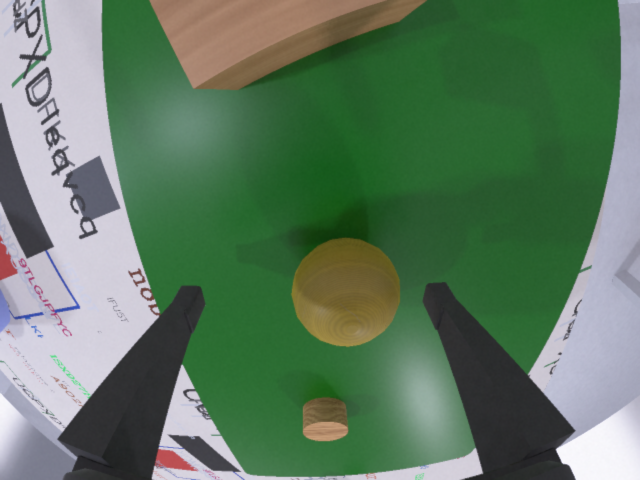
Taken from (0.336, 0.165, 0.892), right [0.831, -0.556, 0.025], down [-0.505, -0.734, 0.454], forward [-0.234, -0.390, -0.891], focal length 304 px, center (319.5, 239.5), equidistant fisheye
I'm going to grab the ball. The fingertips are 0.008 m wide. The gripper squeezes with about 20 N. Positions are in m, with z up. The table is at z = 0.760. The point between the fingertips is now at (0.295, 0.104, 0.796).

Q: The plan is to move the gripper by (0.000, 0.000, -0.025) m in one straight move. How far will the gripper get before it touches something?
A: All the way

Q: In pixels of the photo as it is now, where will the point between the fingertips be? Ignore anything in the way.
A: (313, 264)

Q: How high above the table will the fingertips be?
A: 0.011 m
